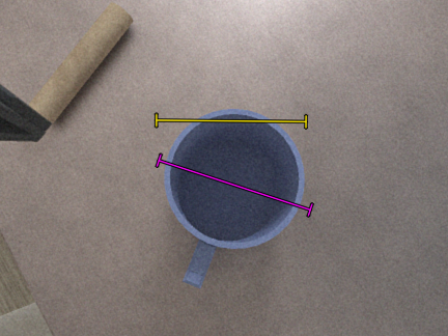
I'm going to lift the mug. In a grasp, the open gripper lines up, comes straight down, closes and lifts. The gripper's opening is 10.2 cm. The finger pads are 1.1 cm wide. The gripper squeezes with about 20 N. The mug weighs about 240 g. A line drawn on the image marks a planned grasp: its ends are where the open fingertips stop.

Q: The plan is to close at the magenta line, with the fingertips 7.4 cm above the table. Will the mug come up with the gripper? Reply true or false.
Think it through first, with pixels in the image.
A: Open fingertips: (158, 160) and (310, 209)
Way in: clear.
The fingers overlap it by 1.1 cm from their tips.
Width at the pads: 8.6 cm
Once gripped, the pads press on it head-on.
Weight: about 240 g
Center of mass: (227, 192), 0.4 cm horizontally from the middle of where it's gripped
The pads can hold that.
Answer: true
